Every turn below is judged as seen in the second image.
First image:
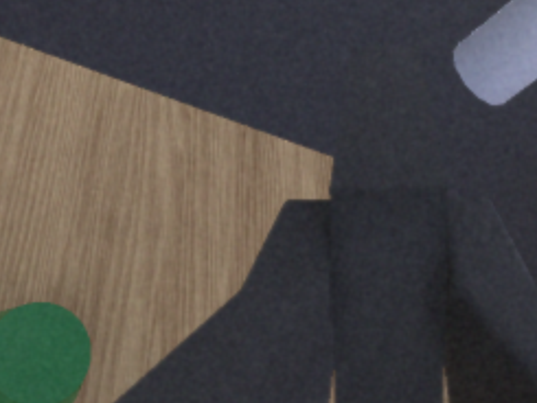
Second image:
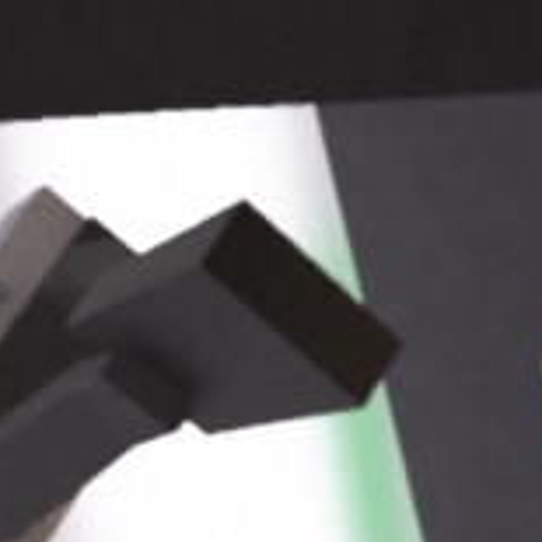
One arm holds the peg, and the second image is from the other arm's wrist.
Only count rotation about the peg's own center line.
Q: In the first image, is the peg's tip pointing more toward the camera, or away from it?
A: away
